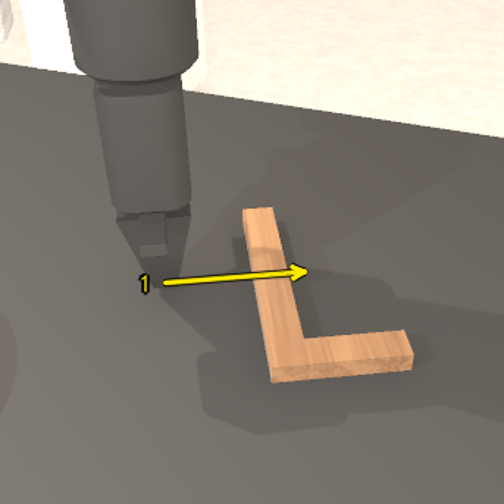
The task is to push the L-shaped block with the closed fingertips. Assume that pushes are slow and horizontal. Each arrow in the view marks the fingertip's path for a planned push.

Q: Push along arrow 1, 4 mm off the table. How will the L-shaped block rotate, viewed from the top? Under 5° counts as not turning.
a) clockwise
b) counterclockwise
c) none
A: a
